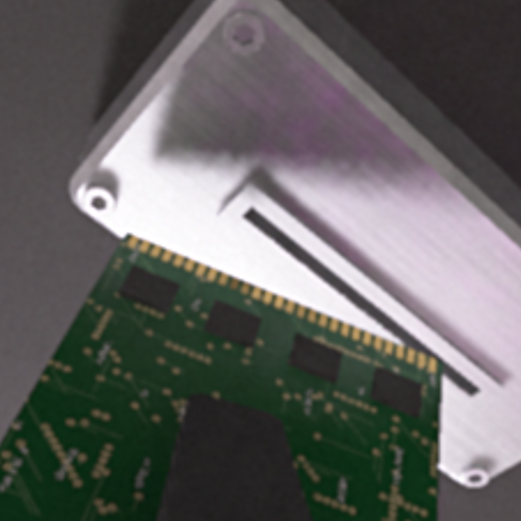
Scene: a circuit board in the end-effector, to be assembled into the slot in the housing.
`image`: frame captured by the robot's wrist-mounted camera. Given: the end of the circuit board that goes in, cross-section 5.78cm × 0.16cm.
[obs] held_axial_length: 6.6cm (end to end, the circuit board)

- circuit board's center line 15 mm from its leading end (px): (270, 351)
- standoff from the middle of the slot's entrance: 8.1 mm
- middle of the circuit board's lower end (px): (285, 300)

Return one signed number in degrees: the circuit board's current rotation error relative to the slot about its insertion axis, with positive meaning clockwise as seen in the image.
-21
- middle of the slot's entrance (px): (370, 309)

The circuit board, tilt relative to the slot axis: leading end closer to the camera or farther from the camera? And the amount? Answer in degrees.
5° farther

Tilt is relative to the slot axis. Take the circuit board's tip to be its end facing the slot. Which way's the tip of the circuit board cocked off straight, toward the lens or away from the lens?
Away

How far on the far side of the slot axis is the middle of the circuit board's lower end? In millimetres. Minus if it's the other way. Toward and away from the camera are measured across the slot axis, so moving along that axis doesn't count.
-8.1

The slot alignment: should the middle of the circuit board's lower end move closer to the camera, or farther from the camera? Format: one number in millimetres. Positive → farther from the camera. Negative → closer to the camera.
8.1
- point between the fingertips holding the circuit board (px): (221, 432)
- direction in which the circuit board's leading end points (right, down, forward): [0.21, -0.64, 0.74]
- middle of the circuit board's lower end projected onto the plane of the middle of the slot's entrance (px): (288, 271)

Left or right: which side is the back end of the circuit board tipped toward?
Left

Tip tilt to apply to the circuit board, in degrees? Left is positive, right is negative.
+6°
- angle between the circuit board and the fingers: 12°
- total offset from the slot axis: 16.8 mm
